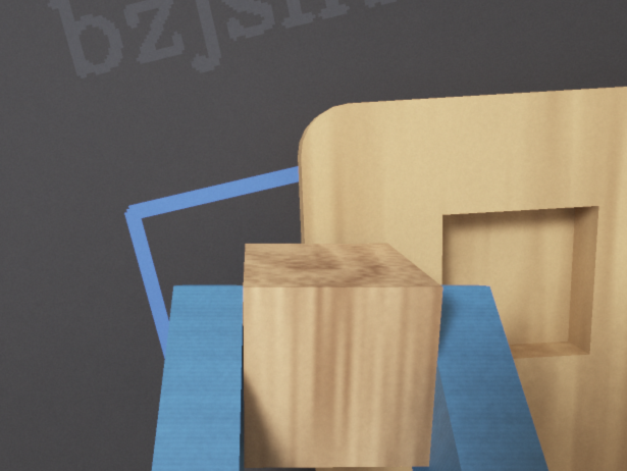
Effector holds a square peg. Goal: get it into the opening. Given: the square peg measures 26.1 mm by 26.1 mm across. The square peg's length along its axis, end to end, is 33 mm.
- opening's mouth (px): (518, 286)
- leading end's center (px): (315, 312)
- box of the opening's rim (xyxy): [441, 205, 598, 362]
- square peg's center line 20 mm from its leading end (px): (328, 348)
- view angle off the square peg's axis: 17 degrees
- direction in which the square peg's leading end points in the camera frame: [-0.01, -0.25, 0.97]
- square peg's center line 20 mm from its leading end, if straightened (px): (326, 343)
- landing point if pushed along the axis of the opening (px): (314, 309)

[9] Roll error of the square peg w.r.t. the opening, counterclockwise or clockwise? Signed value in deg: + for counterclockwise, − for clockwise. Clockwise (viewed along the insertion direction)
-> -3

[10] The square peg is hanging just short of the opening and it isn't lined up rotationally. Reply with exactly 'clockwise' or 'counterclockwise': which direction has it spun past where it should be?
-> clockwise

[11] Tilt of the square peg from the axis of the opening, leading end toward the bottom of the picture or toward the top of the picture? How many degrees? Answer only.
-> 2 degrees up

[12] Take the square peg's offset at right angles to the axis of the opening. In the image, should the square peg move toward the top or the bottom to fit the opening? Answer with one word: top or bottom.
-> top
